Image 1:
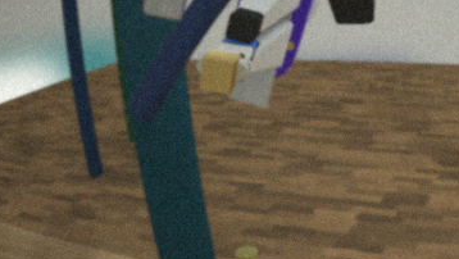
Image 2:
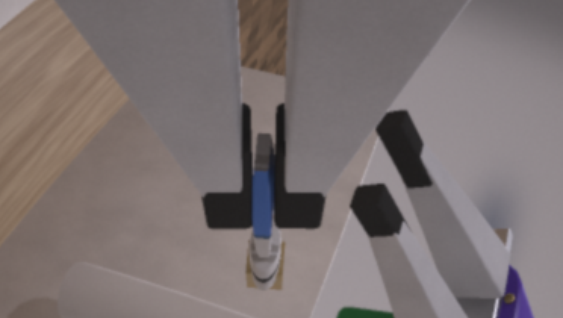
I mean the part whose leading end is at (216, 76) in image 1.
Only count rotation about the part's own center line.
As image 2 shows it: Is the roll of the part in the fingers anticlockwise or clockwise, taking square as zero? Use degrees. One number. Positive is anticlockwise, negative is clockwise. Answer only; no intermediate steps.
-5

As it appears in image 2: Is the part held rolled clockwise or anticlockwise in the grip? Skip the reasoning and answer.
clockwise

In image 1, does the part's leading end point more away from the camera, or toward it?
toward
